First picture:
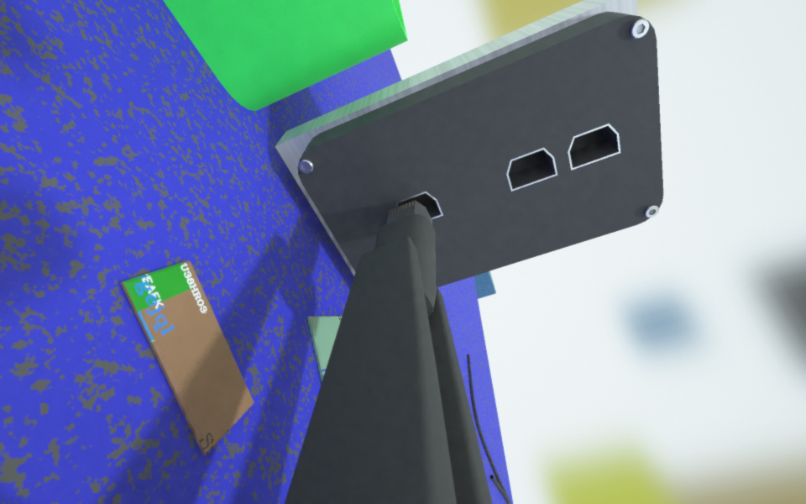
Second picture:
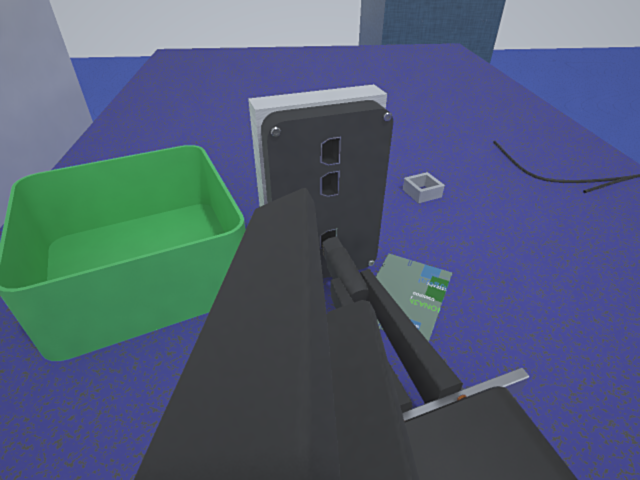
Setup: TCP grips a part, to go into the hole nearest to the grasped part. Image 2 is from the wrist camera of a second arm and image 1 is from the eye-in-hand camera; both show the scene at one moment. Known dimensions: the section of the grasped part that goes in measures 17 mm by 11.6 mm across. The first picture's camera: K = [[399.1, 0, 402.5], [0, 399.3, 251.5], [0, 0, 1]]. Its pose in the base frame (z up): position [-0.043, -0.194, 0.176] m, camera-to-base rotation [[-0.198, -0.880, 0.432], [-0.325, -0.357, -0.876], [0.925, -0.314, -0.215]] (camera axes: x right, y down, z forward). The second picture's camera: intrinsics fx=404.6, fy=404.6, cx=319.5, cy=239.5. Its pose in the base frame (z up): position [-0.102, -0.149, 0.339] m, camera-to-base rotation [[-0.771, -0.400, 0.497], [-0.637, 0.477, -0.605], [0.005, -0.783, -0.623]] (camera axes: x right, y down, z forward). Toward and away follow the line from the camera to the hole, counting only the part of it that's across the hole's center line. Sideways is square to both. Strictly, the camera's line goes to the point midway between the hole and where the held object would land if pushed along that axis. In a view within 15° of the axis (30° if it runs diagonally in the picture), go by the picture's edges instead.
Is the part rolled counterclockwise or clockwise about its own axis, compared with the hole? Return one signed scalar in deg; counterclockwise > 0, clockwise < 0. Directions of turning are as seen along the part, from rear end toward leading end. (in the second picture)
3

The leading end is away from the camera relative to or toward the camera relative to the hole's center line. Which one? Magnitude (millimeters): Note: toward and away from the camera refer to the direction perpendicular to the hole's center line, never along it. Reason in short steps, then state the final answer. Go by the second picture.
The second picture: leading end at [329, 246], hole at [328, 240]
The first picture: leading end at [407, 216], hole at [417, 209]
Let g be the gap along the axis, d the offset away from the second picture's camera, and s the offset to the right in the second picture
s ≈ -1.5 mm
In the second picture it looks 4.4 mm out along the axis: 0.68 g + 0.73 d = 4.4
In the first picture it looks -3.9 mm across the axis (right is positive): -0.74 d + 0.67 s = -3.9
Solving: g = 2.3 mm, d = 3.9 mm
Answer: Away, 3.9 mm

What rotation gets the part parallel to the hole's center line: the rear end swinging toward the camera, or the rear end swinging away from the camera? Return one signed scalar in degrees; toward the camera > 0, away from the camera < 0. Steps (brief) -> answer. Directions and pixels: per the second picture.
Leading end at [329, 246]
50 mm back along its center line: [356, 295]
If it were straight, that would be at [356, 291]
The difference has a component of 3.1 px away from the camera
At about 0.95 px/mm, that's 3.1 / 0.95 = 3.3 mm
Its rear end leans asin(3.3 / 50) = 4° that way, so its leading end points toward the camera
Answer: 4
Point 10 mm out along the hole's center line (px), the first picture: [417, 222]
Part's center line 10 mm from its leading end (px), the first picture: [406, 229]
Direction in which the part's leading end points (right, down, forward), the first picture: [0.06, -0.60, 0.80]
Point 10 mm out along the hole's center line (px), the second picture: [333, 248]
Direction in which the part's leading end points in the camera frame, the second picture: [-0.34, -0.64, 0.69]
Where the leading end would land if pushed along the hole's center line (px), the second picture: [328, 244]
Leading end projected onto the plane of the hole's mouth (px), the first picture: [407, 213]
